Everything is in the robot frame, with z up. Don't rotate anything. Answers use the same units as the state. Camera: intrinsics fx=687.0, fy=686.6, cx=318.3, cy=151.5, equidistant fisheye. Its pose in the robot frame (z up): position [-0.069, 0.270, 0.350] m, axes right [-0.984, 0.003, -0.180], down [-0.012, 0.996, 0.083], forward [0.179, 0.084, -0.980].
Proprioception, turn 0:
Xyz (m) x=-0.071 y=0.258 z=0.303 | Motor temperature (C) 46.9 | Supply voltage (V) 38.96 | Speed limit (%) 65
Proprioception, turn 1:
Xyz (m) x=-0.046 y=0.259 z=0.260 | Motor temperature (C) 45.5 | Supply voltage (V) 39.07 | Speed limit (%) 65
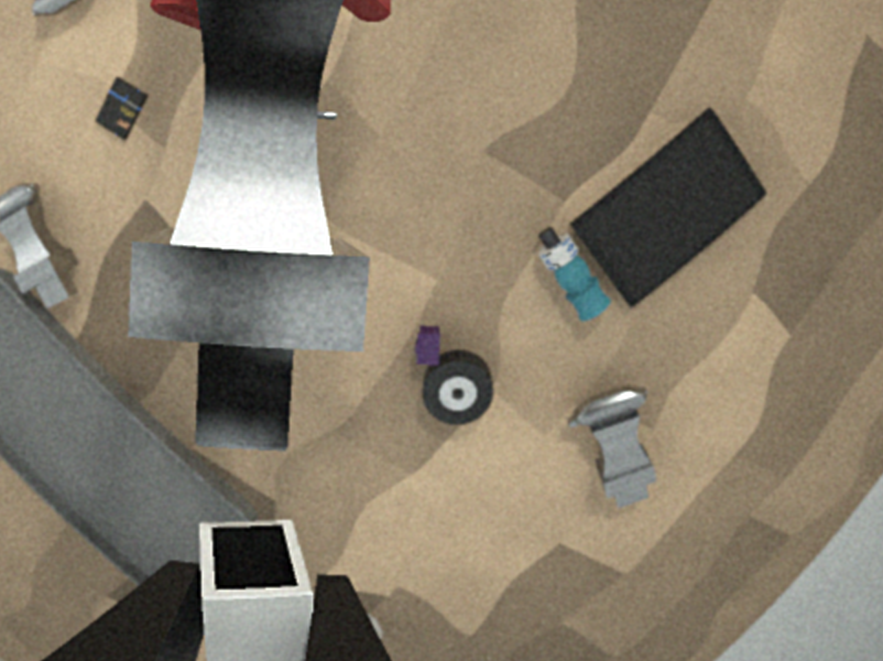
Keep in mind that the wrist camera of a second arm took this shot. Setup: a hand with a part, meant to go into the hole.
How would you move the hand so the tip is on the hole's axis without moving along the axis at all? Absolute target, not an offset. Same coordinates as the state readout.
x=-0.045 y=0.259 z=0.255

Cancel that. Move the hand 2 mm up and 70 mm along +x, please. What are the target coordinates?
x=0.024 y=0.259 z=0.262

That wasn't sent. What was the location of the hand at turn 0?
x=-0.071 y=0.258 z=0.303
